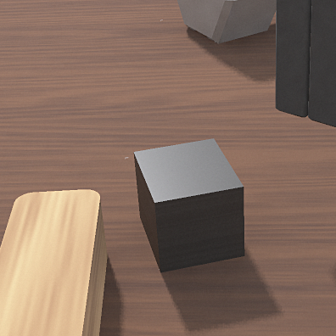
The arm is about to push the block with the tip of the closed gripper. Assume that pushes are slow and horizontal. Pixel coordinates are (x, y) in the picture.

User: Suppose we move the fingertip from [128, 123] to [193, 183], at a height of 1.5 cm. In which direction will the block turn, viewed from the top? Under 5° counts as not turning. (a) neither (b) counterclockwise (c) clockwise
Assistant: c
